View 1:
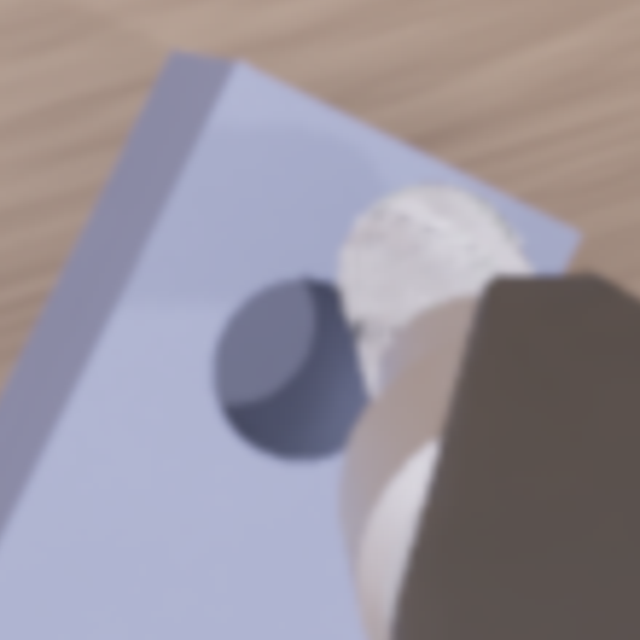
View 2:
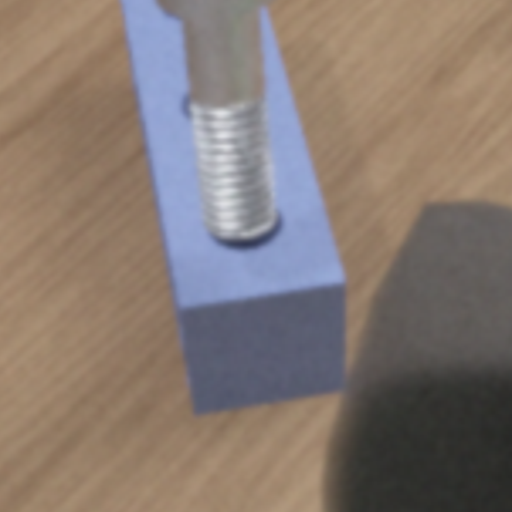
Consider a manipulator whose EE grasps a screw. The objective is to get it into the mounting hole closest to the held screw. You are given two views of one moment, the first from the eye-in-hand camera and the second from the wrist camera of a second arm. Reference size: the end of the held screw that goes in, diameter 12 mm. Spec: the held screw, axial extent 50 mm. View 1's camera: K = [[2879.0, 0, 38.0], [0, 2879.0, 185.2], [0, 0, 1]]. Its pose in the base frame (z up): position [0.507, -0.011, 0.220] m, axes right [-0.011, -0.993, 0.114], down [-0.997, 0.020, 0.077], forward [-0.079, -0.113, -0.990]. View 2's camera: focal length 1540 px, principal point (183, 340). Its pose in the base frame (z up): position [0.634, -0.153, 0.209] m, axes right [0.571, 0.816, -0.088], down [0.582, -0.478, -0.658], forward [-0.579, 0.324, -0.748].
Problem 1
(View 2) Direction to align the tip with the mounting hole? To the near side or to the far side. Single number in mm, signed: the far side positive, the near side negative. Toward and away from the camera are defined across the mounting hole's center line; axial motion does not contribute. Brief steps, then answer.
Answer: View 2: tip at (239, 221), mounting hole at (244, 223)
View 1: tip at (429, 266), mounting hole at (303, 370)
Let g be the gap along the axis, d the offset away from view 2's camera, and s the offset to the right in view 2
s ≈ -0.7 mm
In view 2 it looks 0.4 mm out along the axis: 0.72 g + 0.7 d = 0.4
In view 1 it looks -10.2 mm across the axis (down is positive): 1.0 d + 0.04 s = -10.2
Solving: g = 10.4 mm, d = -10.2 mm
So: +10.2
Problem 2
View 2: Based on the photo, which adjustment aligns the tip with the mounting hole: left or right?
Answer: Right
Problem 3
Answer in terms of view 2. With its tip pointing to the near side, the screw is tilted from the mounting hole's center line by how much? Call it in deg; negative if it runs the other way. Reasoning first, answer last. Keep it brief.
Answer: Tip at (239, 221)
30 mm back along its center line: (223, 45)
If it were straight, that would be at (227, 72)
The difference has a component of 31.7 px to the far side
At about 4.31 px/mm, that's 31.7 / 4.31 = 7.4 mm
Its rear end leans asin(7.4 / 30) = 14° that way, so its tip points to the near side
So: +14
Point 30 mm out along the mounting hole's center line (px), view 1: (409, 443)
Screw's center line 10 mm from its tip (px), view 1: (448, 317)
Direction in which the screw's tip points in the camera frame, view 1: [0.01, -0.29, 0.96]
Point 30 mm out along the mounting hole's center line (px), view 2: (233, 83)
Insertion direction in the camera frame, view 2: [0.09, 0.66, 0.75]
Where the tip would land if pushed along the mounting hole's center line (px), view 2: (243, 266)
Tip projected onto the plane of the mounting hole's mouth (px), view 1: (391, 250)
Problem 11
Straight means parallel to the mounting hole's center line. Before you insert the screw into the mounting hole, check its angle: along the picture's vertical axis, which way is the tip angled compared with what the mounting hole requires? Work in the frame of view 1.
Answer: Up
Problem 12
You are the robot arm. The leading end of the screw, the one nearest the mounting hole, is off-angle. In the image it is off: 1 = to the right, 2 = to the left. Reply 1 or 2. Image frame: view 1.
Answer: 1
